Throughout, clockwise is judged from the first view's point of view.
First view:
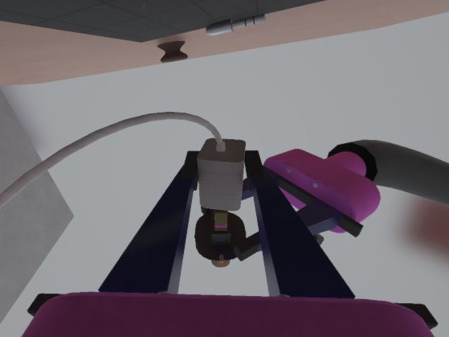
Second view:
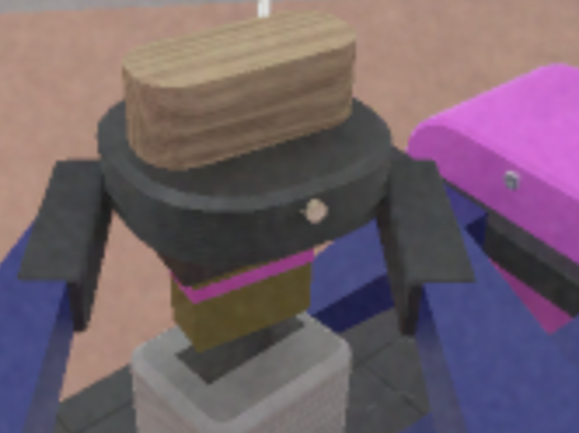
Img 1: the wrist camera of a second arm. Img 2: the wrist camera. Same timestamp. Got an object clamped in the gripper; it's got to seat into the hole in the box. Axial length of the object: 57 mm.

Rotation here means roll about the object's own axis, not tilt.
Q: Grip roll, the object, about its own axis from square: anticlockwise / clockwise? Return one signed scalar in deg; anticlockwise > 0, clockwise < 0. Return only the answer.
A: -30

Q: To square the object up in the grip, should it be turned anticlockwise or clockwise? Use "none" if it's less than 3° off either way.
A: Anticlockwise
